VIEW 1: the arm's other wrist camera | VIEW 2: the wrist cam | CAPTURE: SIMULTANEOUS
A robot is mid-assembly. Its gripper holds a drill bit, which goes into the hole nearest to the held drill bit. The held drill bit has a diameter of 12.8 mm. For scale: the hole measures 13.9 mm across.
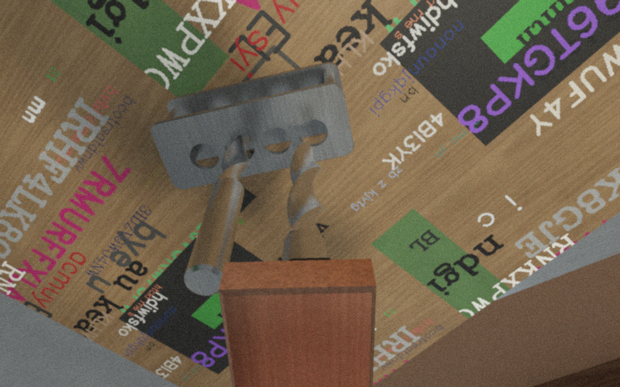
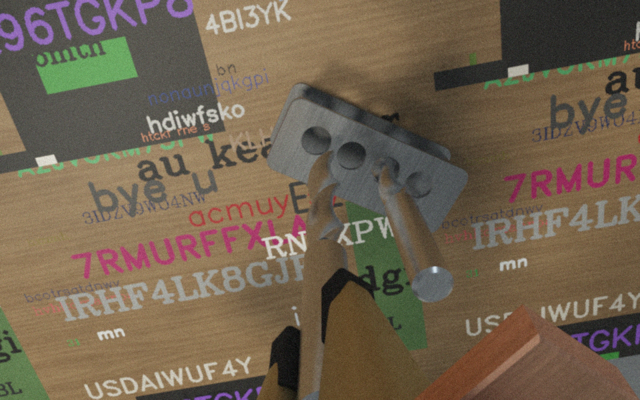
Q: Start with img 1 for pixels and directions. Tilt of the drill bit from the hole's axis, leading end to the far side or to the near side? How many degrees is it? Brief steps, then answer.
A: If it were straight, the drill bit would be seen about 26° from end-on
It's seen about 23° from end-on
Its tail end leans 26 - 23 = 3° to the near side, so its leading end points to the far side
Answer: 3 degrees to the far side
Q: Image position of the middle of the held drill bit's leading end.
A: [306, 154]
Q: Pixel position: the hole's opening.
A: [313, 133]
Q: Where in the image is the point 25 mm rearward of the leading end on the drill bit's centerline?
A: [305, 179]
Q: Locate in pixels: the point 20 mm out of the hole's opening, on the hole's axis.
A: [313, 151]
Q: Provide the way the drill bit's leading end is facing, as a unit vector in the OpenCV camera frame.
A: [0.00, -0.45, 0.89]
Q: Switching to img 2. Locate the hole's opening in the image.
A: [316, 141]
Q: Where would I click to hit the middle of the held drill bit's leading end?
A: [324, 161]
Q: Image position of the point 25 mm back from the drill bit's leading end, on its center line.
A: [324, 187]
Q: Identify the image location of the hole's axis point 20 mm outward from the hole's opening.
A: [317, 155]
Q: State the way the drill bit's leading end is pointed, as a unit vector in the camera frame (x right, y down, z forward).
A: [0.00, -0.45, 0.89]
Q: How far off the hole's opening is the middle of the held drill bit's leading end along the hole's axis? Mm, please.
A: 22.6 mm
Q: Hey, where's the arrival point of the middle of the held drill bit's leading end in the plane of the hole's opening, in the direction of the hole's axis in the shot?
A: [322, 144]
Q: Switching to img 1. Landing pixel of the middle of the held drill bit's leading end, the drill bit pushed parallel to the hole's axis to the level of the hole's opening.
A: [306, 133]
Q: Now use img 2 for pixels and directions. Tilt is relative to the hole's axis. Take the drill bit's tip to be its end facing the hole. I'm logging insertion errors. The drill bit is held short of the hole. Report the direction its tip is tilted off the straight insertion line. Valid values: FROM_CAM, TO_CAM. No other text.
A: TO_CAM
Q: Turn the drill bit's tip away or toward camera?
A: away
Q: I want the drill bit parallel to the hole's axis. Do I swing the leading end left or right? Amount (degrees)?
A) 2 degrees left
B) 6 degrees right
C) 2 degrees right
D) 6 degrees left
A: A
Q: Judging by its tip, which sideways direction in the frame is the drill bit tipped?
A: Right
